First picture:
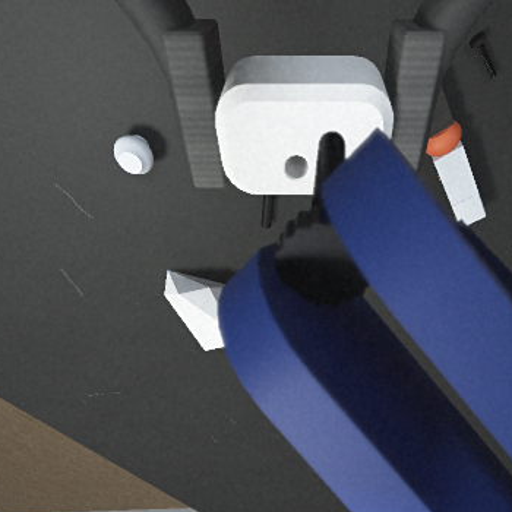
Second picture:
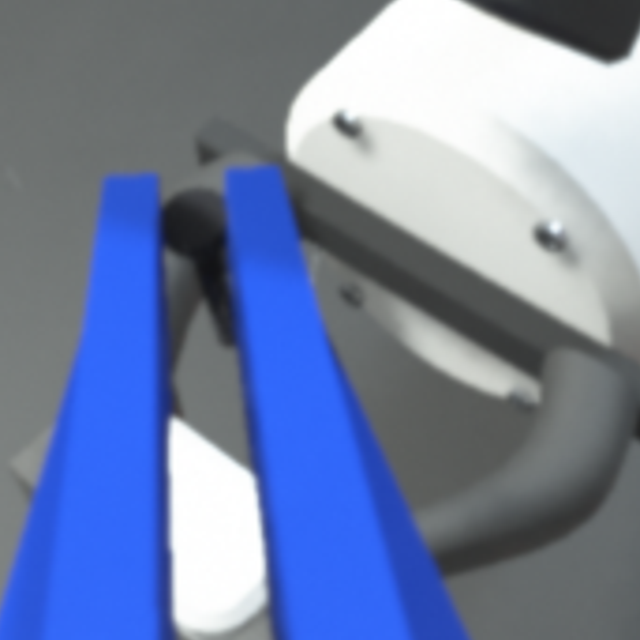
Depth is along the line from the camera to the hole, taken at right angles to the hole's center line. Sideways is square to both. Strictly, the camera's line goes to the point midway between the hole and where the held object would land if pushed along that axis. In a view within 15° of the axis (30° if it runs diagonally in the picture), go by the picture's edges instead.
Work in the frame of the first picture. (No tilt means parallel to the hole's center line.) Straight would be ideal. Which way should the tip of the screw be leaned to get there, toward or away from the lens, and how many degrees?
Toward the lens, 4°

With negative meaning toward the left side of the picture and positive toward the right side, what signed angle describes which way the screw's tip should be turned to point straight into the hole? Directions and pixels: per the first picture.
-4°

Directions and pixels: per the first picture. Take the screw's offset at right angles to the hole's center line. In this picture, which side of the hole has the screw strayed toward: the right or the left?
It has strayed toward the right.

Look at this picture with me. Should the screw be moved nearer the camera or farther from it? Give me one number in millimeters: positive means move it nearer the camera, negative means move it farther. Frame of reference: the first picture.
-18 mm

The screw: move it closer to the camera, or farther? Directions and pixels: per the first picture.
Farther

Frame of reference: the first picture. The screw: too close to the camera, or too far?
Too close
